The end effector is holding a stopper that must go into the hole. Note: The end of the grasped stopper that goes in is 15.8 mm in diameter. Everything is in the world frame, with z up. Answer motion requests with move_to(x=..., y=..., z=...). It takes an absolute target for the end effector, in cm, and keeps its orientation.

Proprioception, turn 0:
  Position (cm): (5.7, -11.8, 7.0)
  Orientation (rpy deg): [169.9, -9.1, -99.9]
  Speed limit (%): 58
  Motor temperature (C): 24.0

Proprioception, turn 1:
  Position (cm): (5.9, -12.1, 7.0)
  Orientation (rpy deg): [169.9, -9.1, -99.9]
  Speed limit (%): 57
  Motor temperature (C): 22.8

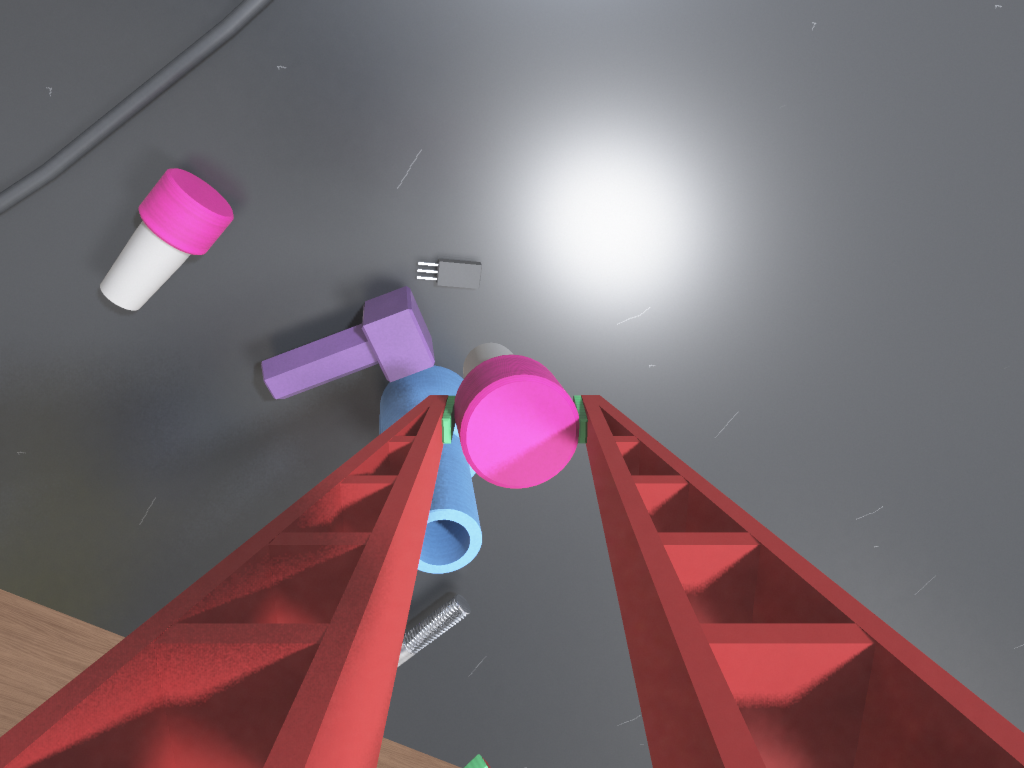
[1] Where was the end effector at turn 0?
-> (5.7, -11.8, 7.0)
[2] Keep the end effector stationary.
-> move_to(x=5.9, y=-12.1, z=7.0)
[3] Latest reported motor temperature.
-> 22.8 C
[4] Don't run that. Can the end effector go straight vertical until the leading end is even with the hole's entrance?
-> move_to(x=5.9, y=-12.1, z=6.2)
